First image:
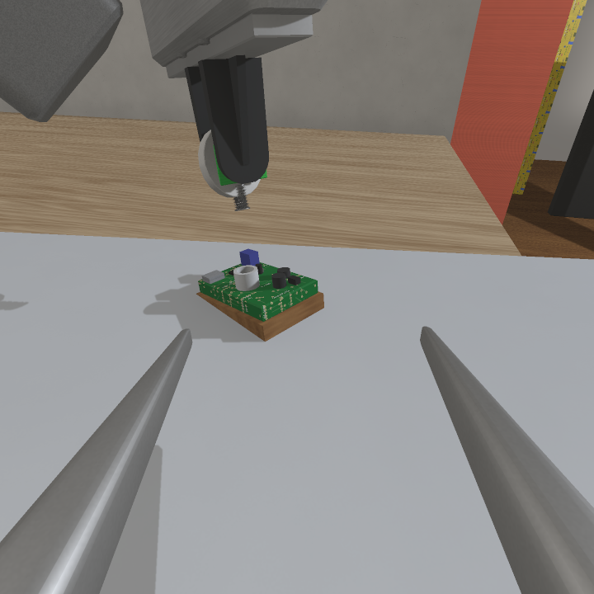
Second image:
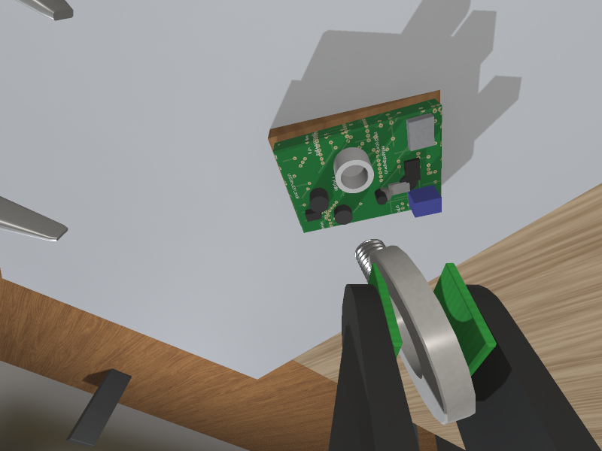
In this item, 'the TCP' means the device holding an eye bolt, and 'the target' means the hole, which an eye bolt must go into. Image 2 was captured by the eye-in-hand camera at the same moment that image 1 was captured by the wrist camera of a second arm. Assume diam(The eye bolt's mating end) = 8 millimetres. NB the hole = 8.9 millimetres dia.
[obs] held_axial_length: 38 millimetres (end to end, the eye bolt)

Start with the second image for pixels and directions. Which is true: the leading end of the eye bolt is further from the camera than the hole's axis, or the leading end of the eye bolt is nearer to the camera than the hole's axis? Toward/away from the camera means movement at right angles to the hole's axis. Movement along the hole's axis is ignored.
Further
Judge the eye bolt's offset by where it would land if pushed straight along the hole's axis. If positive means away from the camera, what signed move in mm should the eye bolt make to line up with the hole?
-3.1 mm
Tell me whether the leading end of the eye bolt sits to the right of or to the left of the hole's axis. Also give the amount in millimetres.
Left, 1.0 mm
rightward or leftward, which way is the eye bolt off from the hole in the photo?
leftward
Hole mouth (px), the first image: (245, 269)
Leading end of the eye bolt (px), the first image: (242, 209)
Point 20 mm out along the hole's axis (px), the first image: (239, 232)
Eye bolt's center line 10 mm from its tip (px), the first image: (237, 188)
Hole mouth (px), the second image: (354, 177)
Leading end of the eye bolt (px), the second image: (369, 249)
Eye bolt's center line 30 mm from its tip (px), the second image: (432, 365)
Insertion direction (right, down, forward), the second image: [0.01, -0.64, 0.77]
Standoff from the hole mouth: 30.3 mm
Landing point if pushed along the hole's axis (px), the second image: (353, 185)
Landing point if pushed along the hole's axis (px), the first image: (251, 268)
